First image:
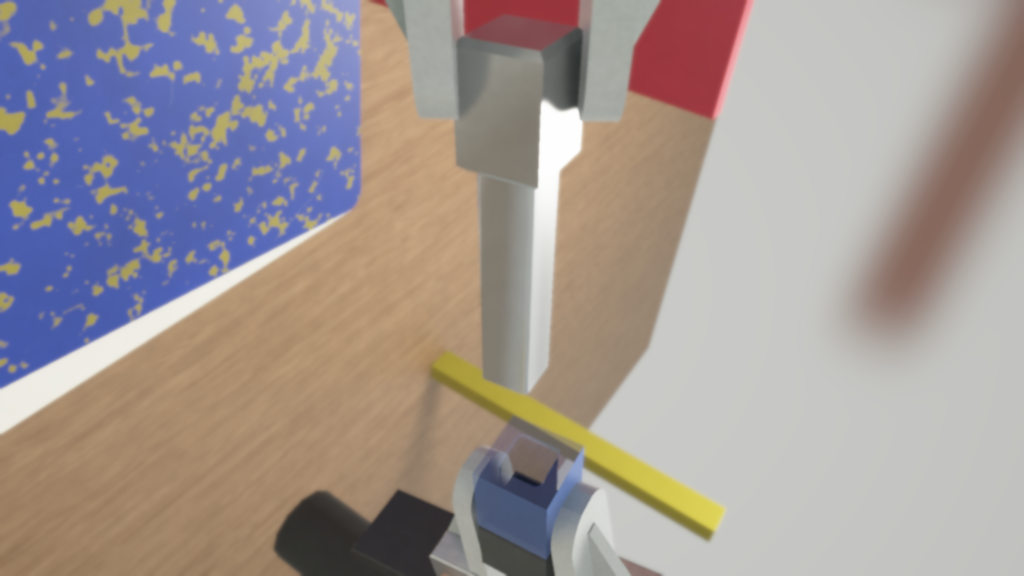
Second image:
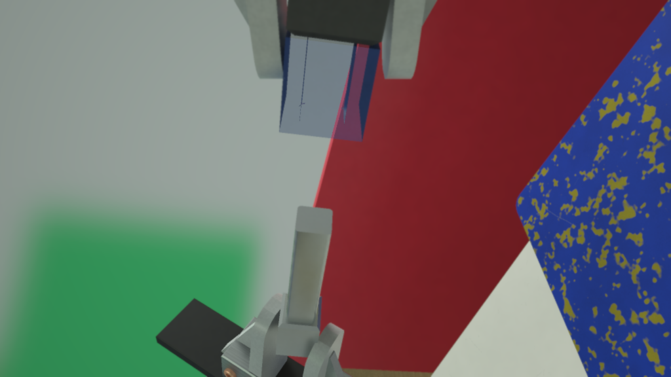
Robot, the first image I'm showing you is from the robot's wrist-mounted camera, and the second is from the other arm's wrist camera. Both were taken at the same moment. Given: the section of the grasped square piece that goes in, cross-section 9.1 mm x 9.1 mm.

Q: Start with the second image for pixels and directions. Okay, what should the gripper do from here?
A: Tilt the grasped square piece's rear end 4° nearer to the camera, pivoting on its tip. Move the grasped square piece 1.4 mm to the left and 1.8 mm further from the camera. Then push it straight in.
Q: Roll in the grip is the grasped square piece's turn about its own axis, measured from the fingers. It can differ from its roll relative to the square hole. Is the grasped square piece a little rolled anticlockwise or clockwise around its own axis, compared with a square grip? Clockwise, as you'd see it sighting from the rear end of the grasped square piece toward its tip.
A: Clockwise
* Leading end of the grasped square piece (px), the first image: [515, 370]
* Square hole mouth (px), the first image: [529, 459]
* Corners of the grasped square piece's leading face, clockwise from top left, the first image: [505, 346], [549, 363], [526, 396], [480, 377]
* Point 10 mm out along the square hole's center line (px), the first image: [528, 429]
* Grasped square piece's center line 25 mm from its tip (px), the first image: [517, 253]
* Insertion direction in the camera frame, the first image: [0.03, 0.75, 0.66]
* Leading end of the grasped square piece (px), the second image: [314, 219]
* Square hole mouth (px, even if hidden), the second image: [321, 117]
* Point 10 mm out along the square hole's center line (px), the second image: [317, 155]
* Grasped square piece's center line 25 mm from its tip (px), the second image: [305, 279]
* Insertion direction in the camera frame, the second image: [0.13, -0.79, -0.60]
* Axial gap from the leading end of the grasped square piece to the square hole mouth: 28.2 mm
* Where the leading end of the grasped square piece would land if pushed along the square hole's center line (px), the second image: [327, 122]
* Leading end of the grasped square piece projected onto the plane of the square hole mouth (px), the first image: [518, 463]
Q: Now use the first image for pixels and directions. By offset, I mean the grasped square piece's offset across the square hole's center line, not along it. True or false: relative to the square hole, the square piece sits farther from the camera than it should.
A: False
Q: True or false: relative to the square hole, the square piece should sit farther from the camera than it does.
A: True
